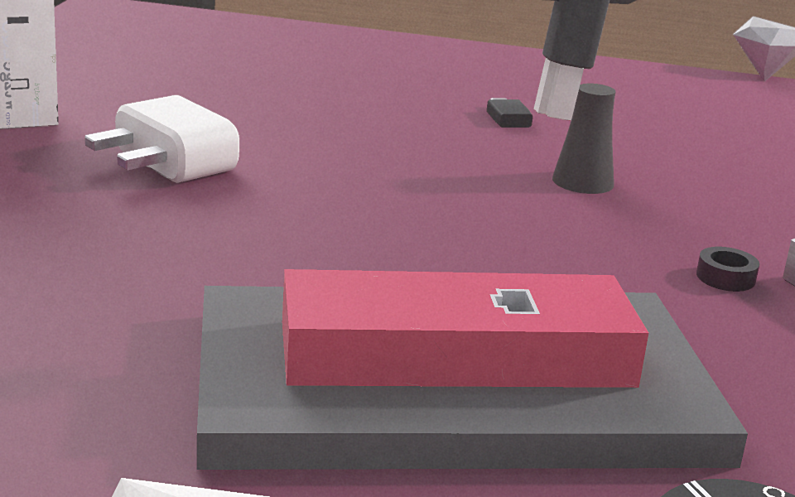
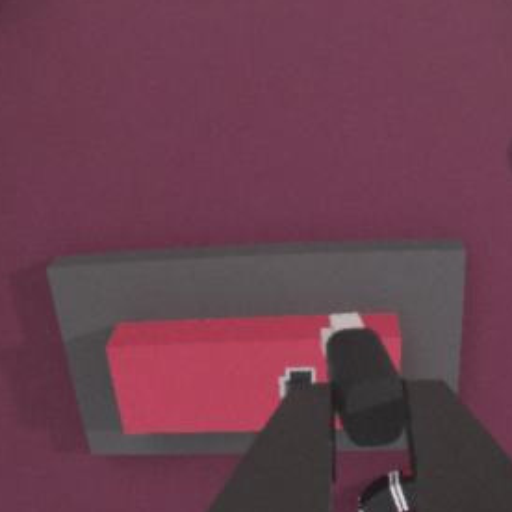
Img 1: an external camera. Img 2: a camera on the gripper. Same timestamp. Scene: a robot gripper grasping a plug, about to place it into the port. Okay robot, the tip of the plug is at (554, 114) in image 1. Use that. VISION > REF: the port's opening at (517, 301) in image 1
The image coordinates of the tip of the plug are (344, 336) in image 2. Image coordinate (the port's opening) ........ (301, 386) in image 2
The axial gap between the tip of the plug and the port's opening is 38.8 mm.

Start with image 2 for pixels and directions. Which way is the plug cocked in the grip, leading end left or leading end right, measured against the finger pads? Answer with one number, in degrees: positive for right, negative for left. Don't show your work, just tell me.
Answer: -7.8
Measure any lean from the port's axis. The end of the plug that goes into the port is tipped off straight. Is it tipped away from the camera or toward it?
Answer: away
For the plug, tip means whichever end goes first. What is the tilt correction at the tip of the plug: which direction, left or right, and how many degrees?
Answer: Right, 7.3°
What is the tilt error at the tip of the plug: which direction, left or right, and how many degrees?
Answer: Left, 7.3°
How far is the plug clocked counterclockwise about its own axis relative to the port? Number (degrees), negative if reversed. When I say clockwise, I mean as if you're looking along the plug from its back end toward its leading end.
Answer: 0.0
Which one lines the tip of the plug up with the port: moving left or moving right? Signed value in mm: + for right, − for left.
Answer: -11
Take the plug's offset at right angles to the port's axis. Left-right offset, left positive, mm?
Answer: -11 mm
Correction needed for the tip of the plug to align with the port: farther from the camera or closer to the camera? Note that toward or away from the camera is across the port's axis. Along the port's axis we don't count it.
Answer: Farther
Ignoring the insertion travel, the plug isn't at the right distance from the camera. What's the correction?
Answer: Move it farther from the camera.
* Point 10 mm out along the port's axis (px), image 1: (521, 267)
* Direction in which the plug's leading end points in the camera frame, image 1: [-0.20, 0.94, 0.29]
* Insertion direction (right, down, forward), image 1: [-0.08, 0.91, 0.42]
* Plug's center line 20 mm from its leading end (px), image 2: (357, 369)
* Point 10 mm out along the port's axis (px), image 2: (300, 404)
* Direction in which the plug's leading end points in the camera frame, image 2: [-0.11, -0.42, 0.90]
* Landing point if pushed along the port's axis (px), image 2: (342, 272)
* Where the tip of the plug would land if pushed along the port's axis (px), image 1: (537, 240)
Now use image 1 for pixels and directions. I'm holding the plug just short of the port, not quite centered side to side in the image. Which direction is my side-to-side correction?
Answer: Leftward.
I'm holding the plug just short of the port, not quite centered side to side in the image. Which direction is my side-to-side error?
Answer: Rightward.
